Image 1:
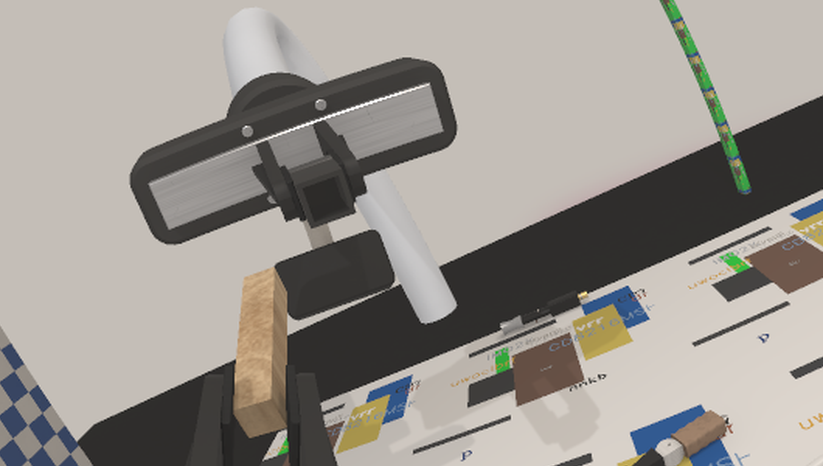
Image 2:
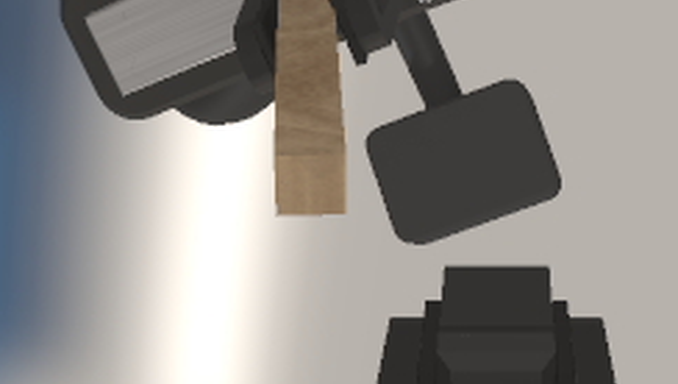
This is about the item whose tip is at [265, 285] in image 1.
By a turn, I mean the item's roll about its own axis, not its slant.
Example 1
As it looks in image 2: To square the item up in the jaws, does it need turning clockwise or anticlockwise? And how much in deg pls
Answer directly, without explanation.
23° anticlockwise
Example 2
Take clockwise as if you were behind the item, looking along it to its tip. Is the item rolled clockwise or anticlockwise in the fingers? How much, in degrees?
23° anticlockwise
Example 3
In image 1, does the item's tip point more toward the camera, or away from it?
away
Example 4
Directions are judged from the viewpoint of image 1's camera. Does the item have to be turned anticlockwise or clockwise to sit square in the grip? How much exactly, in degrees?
23° clockwise
